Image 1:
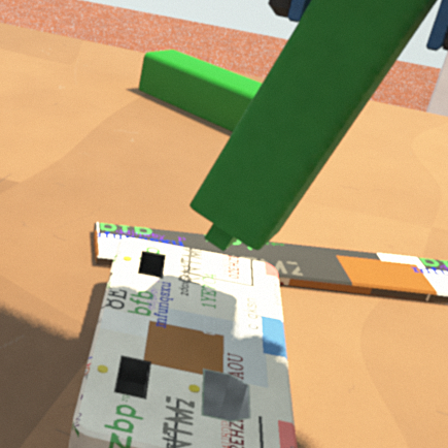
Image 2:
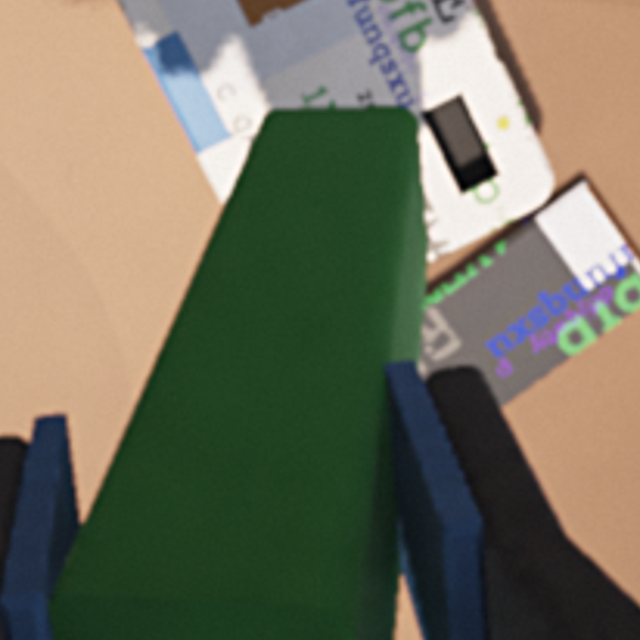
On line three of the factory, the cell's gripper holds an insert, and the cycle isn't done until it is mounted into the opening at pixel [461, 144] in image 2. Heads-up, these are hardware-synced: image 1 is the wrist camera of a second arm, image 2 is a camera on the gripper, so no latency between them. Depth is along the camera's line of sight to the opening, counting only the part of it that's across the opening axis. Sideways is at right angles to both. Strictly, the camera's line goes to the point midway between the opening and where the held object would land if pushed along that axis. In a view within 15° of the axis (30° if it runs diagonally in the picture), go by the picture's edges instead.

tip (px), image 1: (222, 238)
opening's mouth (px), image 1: (151, 264)
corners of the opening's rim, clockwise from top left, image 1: (142, 250), (165, 254), (161, 278), (138, 273)
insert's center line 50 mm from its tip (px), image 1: (364, 16)
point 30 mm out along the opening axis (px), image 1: (177, 141)
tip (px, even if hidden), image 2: (350, 164)
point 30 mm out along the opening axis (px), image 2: (541, 250)
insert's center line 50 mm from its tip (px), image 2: (265, 514)
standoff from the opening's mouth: 14 mm
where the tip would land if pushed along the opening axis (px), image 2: (330, 122)
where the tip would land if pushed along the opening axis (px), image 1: (207, 296)
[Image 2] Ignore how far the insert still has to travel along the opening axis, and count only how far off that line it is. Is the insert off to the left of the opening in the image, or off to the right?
It's off to the left.
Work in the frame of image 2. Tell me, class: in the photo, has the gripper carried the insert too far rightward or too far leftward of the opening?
It has carried it too far leftward.
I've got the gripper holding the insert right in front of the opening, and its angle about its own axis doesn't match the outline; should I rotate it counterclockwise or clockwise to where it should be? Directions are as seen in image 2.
Rotate it 20° counterclockwise.
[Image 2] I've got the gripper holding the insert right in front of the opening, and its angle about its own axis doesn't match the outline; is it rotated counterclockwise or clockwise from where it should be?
It's rotated 20° clockwise from where it should be.
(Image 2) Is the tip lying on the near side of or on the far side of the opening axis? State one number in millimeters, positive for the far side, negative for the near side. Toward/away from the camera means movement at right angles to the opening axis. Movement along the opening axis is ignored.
-11
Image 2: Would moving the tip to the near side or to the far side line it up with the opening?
far side
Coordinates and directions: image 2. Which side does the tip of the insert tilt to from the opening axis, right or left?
right
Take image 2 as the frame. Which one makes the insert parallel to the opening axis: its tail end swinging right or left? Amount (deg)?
right, 17°
